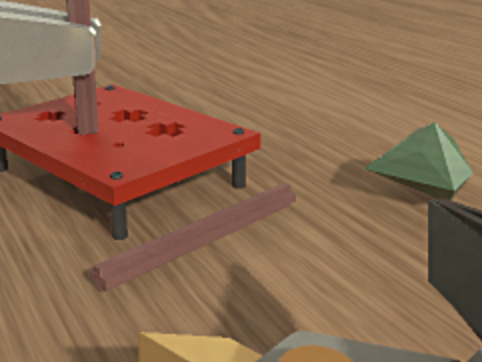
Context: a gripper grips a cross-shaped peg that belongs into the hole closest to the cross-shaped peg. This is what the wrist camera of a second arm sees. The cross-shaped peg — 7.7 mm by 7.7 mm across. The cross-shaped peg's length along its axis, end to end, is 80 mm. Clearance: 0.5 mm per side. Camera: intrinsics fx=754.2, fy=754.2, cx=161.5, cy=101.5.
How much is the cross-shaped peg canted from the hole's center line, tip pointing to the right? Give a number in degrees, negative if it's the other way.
0.7
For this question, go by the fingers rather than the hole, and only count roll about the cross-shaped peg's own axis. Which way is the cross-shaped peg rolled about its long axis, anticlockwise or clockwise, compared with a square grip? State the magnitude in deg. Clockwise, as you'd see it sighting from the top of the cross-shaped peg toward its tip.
Can't tell exactly from this view: probably between 46.0 degrees clockwise and 2.0 degrees clockwise. A closer look or another angle would help.
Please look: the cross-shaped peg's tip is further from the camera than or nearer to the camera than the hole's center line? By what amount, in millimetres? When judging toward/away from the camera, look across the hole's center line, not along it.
nearer, 3.0 mm
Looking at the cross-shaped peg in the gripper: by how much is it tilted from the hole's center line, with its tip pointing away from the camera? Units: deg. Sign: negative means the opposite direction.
-1.0
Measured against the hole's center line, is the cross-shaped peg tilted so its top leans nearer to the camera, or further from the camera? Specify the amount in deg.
further, 1.0 degrees
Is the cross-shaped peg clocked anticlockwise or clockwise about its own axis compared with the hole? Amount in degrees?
Can't tell exactly from this view: somewhere between 6.0 degrees clockwise and 38.0 degrees anticlockwise. I'd look again from closer, or from another side.
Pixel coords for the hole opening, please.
(82, 129)
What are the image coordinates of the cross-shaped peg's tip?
(88, 131)
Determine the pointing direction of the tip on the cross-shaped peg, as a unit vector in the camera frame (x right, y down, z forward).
[0.05, 0.95, 0.30]
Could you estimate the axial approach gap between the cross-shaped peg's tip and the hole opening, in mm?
0.2 mm
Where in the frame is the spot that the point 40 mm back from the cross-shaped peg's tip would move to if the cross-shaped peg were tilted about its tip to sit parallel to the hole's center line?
(81, 23)
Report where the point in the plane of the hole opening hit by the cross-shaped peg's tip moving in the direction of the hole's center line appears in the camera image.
(88, 132)
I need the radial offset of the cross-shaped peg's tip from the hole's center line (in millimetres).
3.6 mm
